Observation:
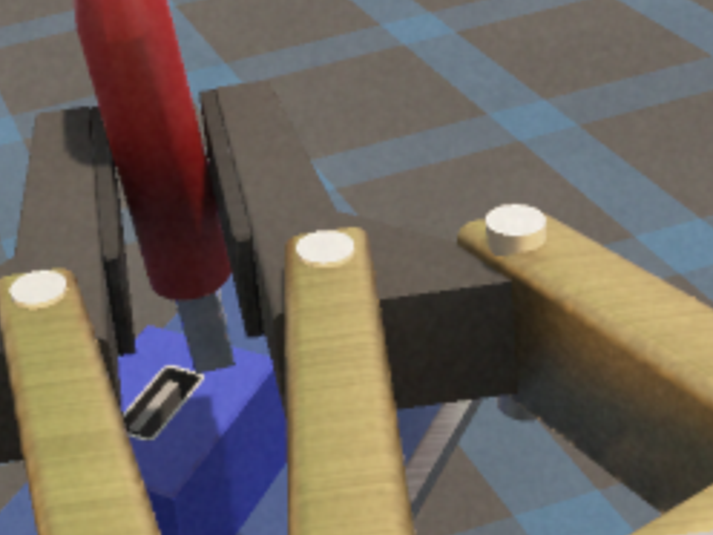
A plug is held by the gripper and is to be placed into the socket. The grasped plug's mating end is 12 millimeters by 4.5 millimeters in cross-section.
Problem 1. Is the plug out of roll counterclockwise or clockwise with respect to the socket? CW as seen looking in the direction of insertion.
Counterclockwise
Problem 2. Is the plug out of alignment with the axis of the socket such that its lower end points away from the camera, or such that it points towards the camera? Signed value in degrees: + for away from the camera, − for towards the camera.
+8
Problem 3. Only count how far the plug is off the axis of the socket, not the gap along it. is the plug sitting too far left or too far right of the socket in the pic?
too far right
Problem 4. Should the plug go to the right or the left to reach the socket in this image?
The left
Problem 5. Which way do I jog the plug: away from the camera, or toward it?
away
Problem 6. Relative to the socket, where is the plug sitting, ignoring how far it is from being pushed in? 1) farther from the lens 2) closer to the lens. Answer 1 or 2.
2
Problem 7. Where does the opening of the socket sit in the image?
(159, 402)
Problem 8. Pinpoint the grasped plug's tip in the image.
(208, 333)
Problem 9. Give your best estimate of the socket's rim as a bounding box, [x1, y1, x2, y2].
[114, 366, 202, 439]
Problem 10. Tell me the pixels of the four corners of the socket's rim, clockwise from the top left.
(167, 366), (202, 376), (150, 439), (114, 428)
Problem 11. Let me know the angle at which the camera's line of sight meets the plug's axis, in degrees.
46
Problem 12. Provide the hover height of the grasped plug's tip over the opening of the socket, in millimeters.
12.8
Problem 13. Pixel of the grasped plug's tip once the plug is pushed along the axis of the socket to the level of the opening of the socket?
(221, 426)
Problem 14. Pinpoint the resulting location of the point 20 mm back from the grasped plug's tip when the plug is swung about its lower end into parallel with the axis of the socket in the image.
(186, 176)
